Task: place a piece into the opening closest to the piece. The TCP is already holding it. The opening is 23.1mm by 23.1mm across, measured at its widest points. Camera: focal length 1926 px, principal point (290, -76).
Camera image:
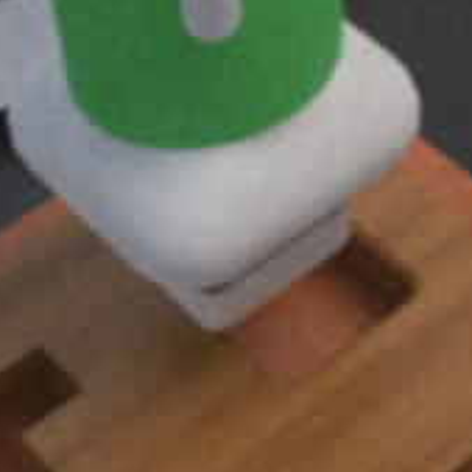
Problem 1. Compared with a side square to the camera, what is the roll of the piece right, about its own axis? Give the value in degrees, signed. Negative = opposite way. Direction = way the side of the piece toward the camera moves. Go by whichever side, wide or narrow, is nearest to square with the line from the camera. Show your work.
Across its leading end, its midline runs from (160, 284) to (294, 192)
Square to the camera, that would run from (142, 249) to (314, 226)
So it's rolled about 33° right
Answer: 33
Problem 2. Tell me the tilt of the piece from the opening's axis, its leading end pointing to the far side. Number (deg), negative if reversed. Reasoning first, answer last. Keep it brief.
If it were straight, the piece would be seen about 41° from end-on
It's seen about 41° from end-on
Its tail end leans 41 - 41 = 0°
Answer: 0
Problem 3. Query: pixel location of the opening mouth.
(295, 282)
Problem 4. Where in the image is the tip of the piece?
(228, 237)
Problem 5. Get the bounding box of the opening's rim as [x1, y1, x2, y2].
[171, 187, 422, 386]
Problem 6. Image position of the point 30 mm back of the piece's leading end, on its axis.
(207, 66)
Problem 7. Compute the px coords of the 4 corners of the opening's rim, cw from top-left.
(171, 278), (305, 187), (422, 285), (285, 386)
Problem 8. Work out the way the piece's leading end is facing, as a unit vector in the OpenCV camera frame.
[0.06, 0.76, 0.64]
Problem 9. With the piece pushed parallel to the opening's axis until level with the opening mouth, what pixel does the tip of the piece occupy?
(235, 292)
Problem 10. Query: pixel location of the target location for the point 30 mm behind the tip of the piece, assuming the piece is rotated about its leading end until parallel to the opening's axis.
(208, 66)
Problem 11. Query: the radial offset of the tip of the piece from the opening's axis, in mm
7.9 mm
